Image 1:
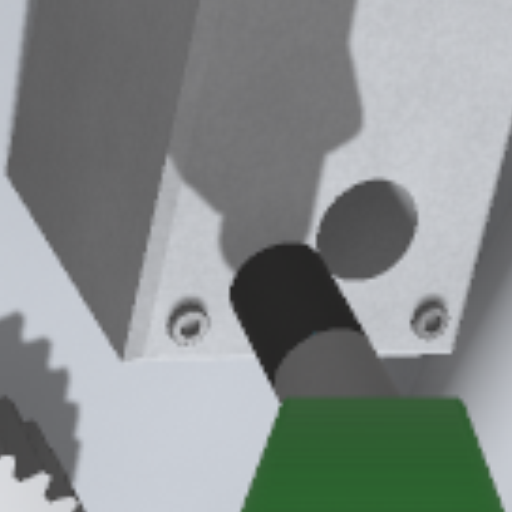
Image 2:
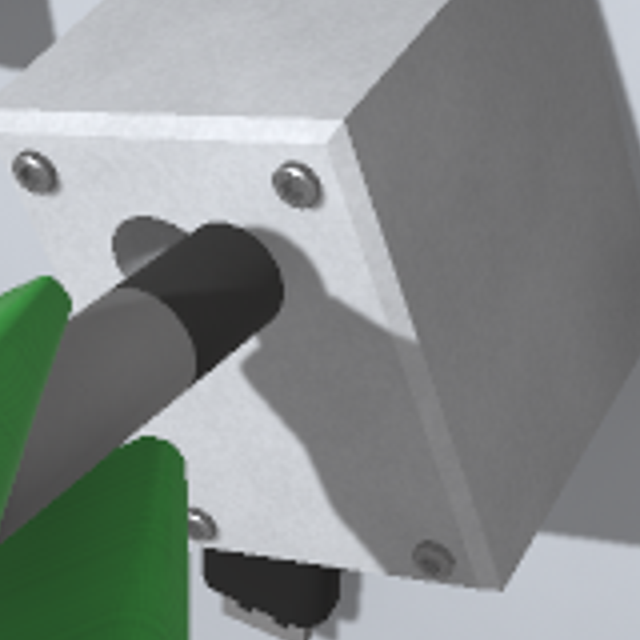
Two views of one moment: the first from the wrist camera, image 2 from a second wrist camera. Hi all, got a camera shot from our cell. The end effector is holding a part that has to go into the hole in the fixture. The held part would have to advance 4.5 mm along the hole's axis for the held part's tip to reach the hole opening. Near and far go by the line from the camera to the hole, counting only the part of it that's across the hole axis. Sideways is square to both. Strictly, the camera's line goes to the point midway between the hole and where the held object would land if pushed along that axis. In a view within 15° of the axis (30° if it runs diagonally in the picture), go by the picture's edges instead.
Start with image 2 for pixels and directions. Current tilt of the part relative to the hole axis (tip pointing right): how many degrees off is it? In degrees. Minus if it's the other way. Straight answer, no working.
8

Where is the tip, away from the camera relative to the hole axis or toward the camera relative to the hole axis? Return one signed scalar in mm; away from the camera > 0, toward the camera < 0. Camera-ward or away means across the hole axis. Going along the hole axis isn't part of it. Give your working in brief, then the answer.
Image 2: tip at (235, 273), hole at (167, 268)
Image 1: tip at (276, 280), hole at (367, 230)
Let g be the gap along the axis, d the offset away from image 2's camera, and s the offset to the right in image 2
s ≈ 4.9 mm
In image 2 it looks -3.6 mm out along the axis: 0.79 g + 0.61 d - 0.01 s = -3.6
In image 1 it looks -10.3 mm across the axis (right is positive): 0.98 d + 0.21 s = -10.3
Solving: g = 4.4 mm, d = -11.6 mm
Final answer: -11.6

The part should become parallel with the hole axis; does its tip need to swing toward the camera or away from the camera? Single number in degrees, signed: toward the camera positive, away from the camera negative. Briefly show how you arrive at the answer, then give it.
Tip at (235, 273)
20 mm back along its center line: (97, 379)
If it were straight, that would be at (111, 418)
The difference has a component of 17.1 px toward the camera
At about 6.91 px/mm, that's 17.1 / 6.91 = 2.5 mm
Its back end leans asin(2.5 / 20) = 7° that way, so its tip points away from the camera
Final answer: 7

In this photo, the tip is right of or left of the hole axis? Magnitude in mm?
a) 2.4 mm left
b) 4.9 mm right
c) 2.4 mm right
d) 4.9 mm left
b

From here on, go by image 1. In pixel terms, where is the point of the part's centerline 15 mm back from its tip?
(329, 379)

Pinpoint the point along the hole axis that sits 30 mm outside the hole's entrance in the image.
(506, 373)

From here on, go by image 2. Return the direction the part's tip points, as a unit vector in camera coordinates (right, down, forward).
[0.43, -0.46, 0.78]

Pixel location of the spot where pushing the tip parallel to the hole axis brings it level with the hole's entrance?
(261, 244)

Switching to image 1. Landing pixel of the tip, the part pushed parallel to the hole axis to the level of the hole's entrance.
(259, 260)
